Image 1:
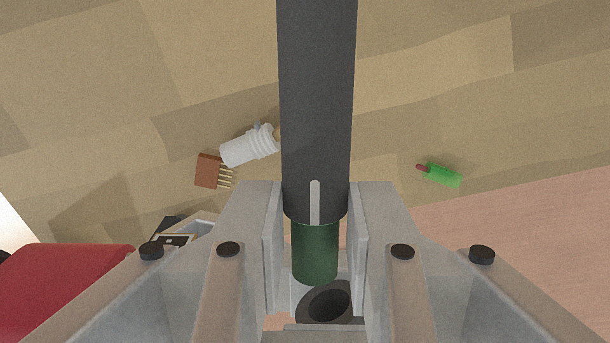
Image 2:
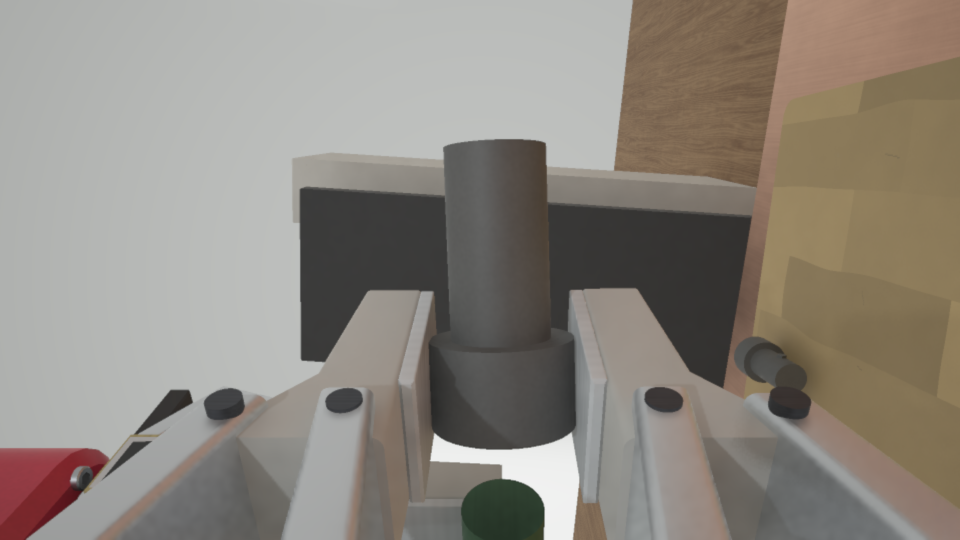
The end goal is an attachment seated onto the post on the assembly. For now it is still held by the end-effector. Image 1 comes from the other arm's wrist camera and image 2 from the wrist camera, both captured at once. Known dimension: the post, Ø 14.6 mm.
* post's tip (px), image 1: (314,270)
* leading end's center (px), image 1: (328,304)
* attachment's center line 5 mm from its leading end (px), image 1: (333,315)
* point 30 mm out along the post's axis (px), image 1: (314,338)
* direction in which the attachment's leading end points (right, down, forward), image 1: [-0.35, -0.86, -0.38]
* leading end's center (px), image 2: (503,424)
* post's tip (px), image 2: (503,508)
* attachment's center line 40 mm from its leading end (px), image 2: (495,187)
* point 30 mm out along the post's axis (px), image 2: (501,361)
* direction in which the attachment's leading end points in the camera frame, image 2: [0.04, 1.00, 0.08]
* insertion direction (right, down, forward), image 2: [0.02, 0.91, 0.42]
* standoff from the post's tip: 14.4 mm
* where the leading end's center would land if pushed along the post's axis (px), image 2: (504,488)
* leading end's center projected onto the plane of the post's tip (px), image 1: (329,270)
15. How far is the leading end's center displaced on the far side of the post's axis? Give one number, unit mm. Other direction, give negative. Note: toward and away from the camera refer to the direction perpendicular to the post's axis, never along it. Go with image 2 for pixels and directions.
+4.7
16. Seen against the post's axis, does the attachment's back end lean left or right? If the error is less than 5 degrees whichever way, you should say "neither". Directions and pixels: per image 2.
neither
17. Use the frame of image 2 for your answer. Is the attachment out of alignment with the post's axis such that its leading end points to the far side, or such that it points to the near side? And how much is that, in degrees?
near side, 20 degrees
